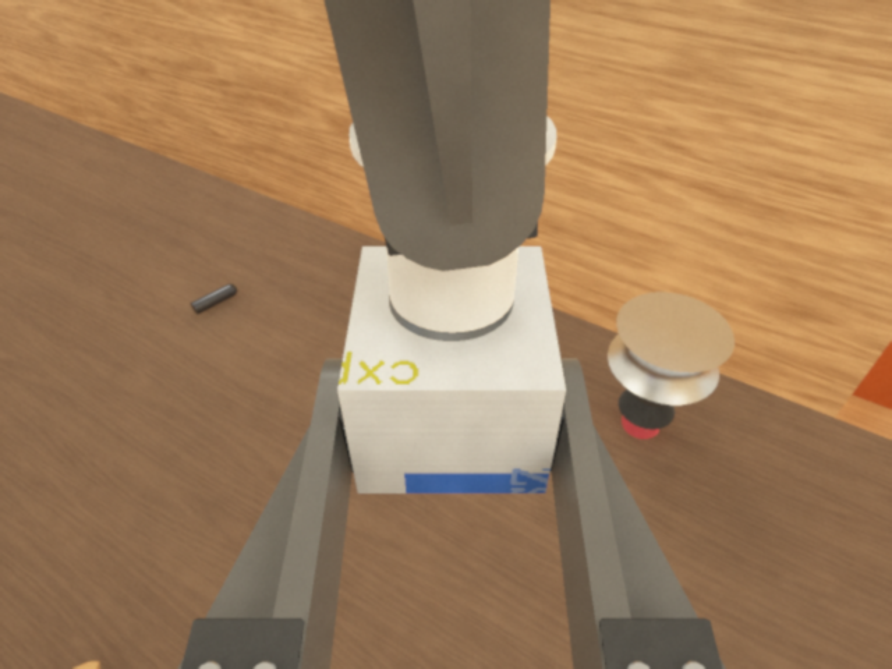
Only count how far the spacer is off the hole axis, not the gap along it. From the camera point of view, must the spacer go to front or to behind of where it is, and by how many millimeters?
To behind, 2.5 mm
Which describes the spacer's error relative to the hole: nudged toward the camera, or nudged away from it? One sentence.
It's nudged toward the camera.
